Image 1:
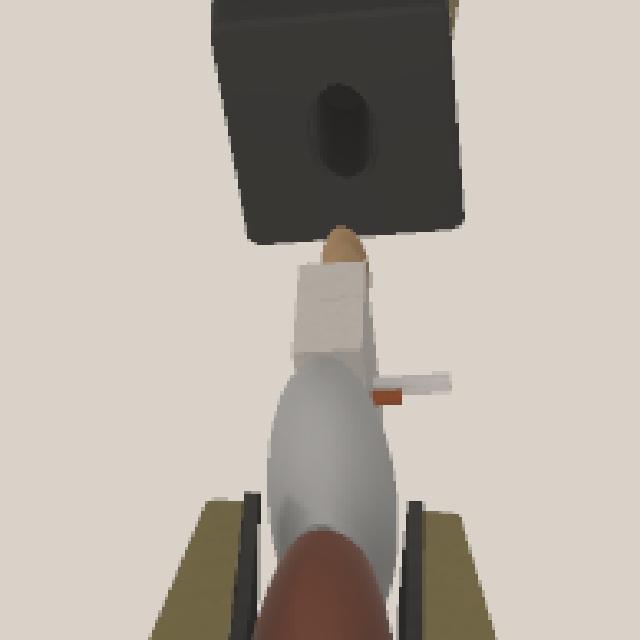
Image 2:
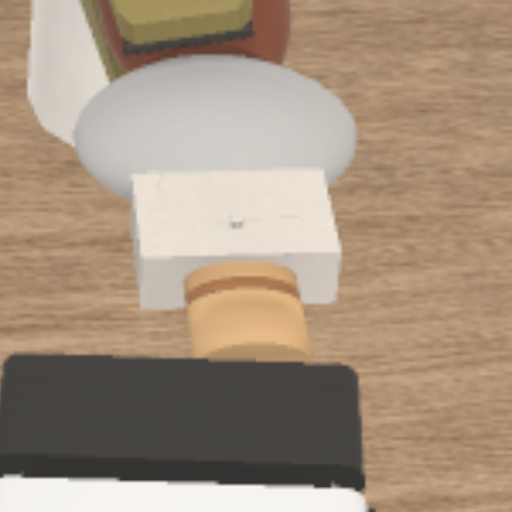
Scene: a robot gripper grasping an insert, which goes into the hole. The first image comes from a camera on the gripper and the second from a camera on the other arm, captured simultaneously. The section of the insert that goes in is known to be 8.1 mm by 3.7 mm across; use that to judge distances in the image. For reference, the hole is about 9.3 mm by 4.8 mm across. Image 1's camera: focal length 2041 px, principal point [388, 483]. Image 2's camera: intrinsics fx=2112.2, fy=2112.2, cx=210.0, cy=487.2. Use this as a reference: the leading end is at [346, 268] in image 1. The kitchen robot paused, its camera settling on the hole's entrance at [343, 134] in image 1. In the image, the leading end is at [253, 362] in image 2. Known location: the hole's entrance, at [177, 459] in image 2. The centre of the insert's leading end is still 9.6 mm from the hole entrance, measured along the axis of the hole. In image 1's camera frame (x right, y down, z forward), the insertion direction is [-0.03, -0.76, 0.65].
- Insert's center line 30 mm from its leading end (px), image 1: [331, 549]
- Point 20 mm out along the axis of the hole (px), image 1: [346, 319]
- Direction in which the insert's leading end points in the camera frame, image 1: [0.02, -0.69, 0.73]
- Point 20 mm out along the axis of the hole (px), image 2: [184, 270]
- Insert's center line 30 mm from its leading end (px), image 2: [210, 104]
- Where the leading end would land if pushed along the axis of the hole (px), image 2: [253, 457]
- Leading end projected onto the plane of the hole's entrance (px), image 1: [344, 183]

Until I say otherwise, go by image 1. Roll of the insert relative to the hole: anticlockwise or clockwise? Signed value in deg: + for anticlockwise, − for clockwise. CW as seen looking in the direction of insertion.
0.1

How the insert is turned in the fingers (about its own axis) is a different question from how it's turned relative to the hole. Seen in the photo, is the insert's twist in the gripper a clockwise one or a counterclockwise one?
It's a counterclockwise twist.

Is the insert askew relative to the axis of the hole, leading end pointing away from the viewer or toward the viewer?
Away

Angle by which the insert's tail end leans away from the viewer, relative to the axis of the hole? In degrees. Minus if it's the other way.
-6.1

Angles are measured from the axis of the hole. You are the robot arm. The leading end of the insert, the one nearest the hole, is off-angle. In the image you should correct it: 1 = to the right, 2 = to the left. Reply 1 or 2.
2

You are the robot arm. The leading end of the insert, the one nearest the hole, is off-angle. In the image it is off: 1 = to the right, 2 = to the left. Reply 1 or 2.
1

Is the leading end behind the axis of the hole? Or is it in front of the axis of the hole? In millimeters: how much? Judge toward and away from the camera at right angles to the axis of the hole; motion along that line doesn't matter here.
Behind, 4.9 mm

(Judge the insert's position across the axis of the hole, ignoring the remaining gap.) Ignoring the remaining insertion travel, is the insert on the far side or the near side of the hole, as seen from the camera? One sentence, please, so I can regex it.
It is on the far side.

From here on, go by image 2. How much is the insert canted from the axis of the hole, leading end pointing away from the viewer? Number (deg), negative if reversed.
2.2

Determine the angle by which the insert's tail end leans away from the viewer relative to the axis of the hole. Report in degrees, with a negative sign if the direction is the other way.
-2.2
